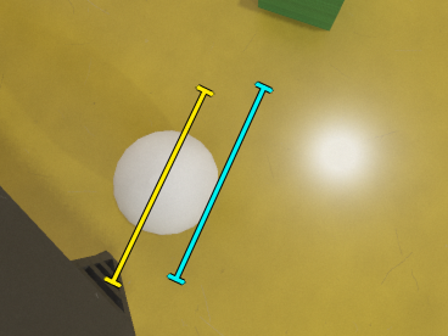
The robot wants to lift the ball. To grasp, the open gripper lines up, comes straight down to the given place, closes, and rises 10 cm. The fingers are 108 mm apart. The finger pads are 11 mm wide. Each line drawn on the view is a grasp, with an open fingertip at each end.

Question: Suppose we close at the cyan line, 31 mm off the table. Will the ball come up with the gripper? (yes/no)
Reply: no
